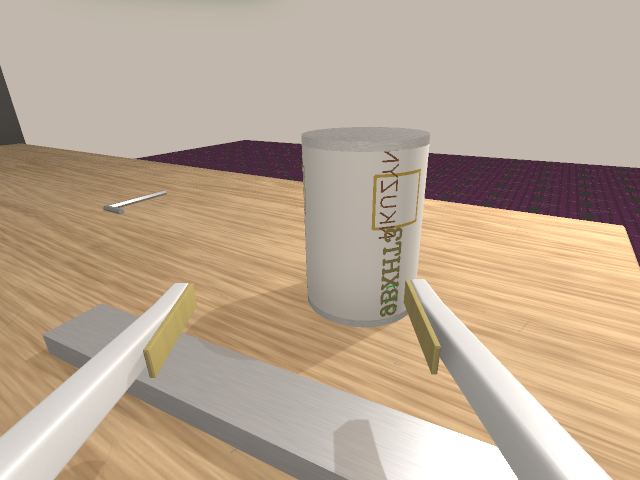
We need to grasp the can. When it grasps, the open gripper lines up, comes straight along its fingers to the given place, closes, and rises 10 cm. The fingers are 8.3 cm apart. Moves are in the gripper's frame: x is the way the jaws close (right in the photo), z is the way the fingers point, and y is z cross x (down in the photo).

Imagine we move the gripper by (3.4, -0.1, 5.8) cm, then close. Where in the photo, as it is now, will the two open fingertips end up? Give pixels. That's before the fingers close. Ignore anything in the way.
(292, 235) and (444, 232)

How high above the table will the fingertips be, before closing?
6.1 cm

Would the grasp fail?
Yes
